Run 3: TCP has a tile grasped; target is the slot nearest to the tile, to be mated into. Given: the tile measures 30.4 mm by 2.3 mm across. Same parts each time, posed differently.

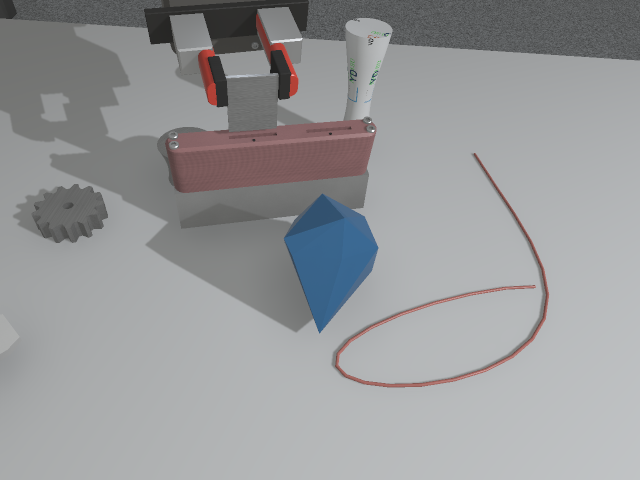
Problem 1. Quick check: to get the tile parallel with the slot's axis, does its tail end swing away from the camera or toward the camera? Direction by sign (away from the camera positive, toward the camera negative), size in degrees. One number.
0
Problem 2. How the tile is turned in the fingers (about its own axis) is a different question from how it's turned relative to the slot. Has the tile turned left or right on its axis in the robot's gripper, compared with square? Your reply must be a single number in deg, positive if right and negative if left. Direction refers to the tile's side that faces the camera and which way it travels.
-4
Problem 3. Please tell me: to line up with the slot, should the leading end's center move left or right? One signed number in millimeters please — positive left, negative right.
0.0
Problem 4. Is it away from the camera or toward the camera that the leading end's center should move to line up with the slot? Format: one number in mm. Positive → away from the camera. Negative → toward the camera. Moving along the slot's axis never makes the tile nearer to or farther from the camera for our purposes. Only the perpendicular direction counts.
0.0
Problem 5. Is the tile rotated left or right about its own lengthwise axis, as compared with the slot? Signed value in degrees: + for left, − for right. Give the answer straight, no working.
0
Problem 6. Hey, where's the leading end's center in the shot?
(252, 129)
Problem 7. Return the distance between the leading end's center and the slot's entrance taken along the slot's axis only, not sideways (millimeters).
5.6 mm

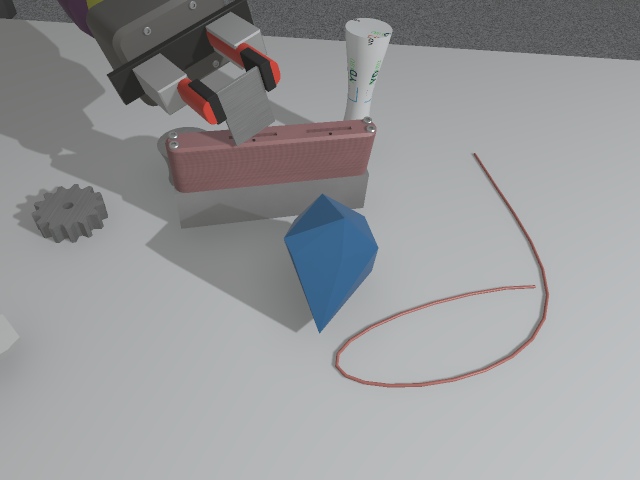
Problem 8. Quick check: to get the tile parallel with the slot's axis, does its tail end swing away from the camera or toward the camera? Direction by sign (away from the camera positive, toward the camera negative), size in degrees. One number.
-3
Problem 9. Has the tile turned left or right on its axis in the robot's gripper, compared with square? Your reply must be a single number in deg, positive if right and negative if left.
0
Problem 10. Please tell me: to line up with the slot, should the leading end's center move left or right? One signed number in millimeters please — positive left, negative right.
+1.7
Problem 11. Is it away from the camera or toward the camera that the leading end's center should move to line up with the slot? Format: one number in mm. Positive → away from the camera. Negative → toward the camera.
+1.7
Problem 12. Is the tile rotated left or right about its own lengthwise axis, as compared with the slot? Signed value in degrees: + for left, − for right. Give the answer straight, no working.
-27
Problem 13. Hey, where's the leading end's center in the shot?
(255, 133)
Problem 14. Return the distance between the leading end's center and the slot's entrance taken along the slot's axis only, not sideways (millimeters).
3.8 mm

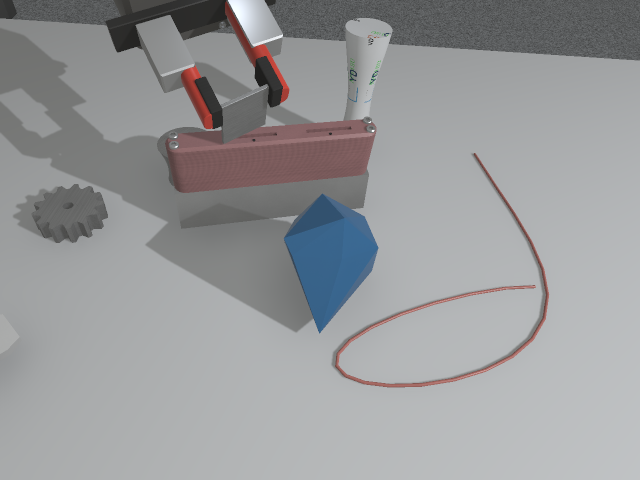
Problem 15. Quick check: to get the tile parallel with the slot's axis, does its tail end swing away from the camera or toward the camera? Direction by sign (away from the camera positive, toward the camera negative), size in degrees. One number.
+16
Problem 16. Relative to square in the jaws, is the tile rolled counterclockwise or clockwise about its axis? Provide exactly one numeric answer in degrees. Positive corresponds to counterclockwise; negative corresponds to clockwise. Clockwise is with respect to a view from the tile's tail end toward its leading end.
+5
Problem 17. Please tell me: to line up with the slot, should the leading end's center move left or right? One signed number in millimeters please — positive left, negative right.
-5.8
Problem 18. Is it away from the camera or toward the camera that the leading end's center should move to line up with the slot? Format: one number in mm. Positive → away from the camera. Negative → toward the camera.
+1.0
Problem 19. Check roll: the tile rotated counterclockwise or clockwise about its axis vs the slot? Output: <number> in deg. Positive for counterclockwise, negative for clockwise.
+23
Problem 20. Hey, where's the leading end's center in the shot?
(243, 132)
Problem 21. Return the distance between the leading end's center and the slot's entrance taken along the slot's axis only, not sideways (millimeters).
3.3 mm

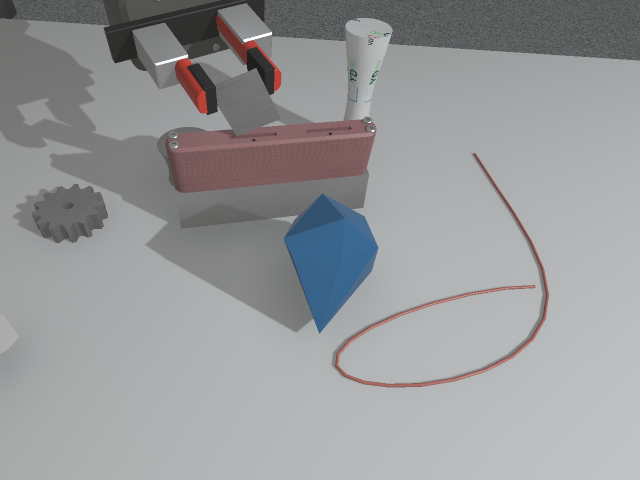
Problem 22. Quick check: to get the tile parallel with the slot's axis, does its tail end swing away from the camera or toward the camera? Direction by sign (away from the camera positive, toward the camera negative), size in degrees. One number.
+4
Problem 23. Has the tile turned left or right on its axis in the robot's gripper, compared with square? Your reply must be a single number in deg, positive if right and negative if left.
-19
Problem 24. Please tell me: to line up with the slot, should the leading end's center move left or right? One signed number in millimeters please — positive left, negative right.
+3.6
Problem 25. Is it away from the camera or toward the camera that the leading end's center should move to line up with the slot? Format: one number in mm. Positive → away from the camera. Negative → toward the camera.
-1.1
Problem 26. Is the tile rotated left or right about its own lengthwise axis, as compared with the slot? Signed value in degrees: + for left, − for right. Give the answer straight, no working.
-1
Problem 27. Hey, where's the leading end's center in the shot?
(258, 126)
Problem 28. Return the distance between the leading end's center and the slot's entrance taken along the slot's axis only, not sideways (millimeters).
6.8 mm

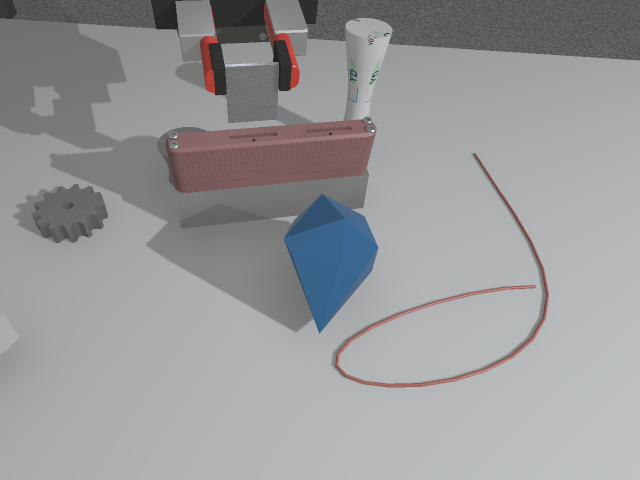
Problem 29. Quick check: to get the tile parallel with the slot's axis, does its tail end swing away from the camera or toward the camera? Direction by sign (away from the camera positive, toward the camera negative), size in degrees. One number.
0
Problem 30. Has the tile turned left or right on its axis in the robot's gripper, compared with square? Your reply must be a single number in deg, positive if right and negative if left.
0
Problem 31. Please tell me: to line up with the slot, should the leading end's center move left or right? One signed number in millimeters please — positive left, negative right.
0.0
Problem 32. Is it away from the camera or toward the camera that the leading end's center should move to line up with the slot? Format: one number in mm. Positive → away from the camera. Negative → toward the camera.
0.0
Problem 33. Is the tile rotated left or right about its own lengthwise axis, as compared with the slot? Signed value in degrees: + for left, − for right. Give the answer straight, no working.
0
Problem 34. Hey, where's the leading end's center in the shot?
(252, 120)
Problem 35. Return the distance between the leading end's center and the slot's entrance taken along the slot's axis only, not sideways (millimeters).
13.1 mm

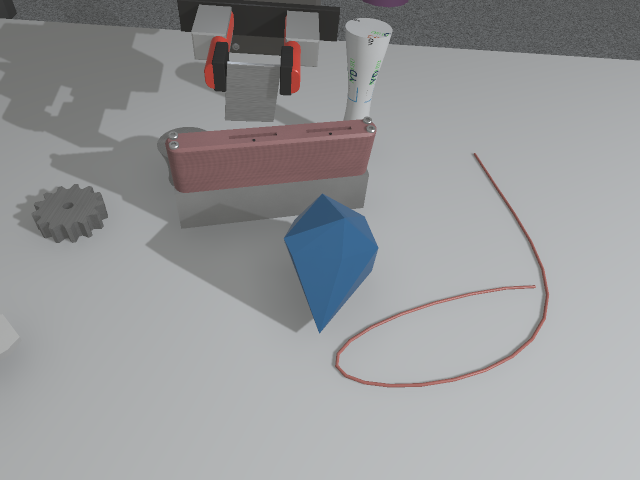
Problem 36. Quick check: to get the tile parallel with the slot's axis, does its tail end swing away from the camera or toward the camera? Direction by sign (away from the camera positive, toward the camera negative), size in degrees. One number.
-1
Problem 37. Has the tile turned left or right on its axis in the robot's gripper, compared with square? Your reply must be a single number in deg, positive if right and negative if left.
+8
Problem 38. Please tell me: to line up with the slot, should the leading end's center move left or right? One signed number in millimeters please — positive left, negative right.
-2.2
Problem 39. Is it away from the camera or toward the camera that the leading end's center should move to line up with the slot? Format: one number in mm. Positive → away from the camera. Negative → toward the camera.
-1.2
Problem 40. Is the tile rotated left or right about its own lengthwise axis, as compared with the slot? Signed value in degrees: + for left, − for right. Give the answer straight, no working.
+3
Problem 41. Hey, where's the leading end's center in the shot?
(249, 120)
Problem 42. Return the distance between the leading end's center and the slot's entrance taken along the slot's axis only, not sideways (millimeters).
12.0 mm

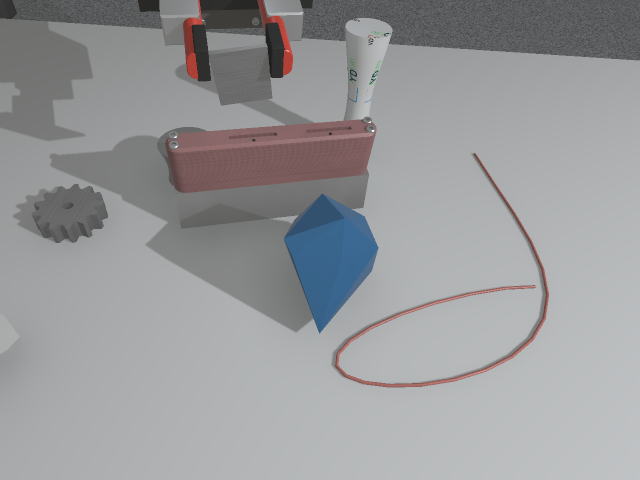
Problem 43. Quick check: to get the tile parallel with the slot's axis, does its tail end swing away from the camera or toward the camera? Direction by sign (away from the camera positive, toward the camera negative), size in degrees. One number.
+11
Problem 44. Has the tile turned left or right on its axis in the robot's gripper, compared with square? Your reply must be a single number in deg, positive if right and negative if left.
+1
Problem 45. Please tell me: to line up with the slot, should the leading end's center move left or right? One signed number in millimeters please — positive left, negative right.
-3.5
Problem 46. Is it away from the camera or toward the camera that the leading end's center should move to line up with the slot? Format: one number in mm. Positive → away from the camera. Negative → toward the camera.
+5.3
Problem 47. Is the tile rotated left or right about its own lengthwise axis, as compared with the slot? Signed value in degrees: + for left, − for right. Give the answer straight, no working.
+1
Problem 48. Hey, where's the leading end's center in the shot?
(246, 100)
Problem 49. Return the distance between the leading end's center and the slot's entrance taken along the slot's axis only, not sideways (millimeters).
33.0 mm

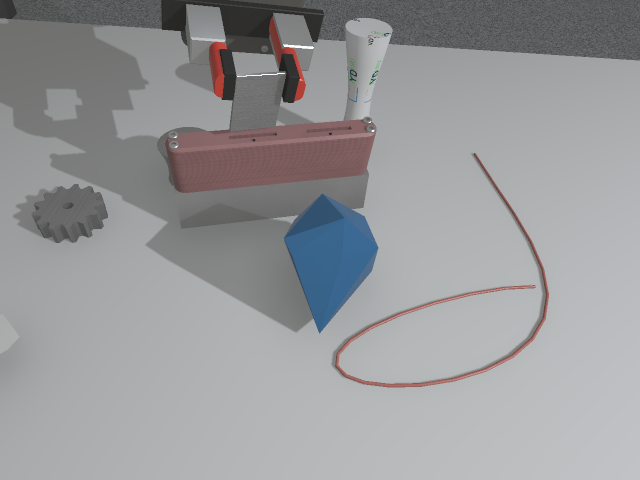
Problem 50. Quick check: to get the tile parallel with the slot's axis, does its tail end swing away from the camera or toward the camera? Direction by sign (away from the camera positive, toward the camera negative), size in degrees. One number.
-2
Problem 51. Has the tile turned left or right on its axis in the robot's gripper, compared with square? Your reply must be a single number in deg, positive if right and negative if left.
+11
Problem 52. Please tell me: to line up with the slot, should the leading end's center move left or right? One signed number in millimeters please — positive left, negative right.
-0.1
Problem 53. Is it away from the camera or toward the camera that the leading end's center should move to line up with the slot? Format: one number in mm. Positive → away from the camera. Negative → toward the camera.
0.0
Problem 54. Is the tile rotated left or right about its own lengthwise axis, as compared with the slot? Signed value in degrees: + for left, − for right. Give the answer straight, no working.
-11
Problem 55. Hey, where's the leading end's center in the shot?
(252, 128)
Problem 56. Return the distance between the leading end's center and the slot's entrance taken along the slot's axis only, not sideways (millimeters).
6.5 mm
